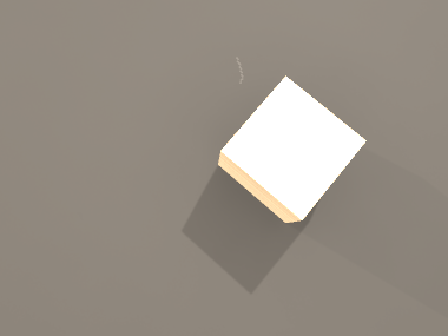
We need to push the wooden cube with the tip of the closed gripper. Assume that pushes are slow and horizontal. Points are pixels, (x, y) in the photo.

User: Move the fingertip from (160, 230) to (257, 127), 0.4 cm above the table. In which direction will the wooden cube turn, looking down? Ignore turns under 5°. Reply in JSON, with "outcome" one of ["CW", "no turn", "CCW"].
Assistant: {"outcome": "CW"}
